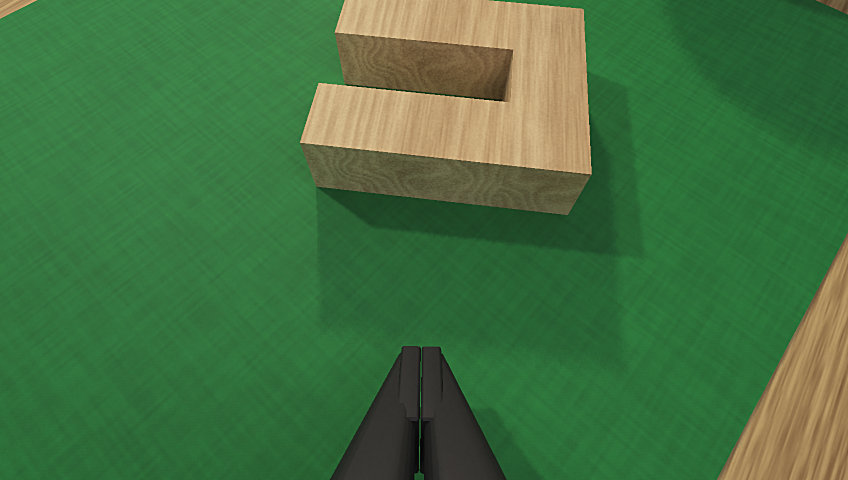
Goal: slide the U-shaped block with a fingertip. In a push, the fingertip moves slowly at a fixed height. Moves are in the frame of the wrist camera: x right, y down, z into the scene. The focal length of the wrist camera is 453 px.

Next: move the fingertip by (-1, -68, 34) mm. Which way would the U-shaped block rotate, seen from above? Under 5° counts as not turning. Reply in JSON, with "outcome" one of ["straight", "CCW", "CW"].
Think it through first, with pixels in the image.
The push goes from (420, 370) to (419, 139).
In the image, it goes mostly up.
The center of mass is at (463, 96).
The push's line passes left of the center of mass.
Pushing up, left of the center of mass, turns it clockwise.
Answer: {"outcome": "CW"}
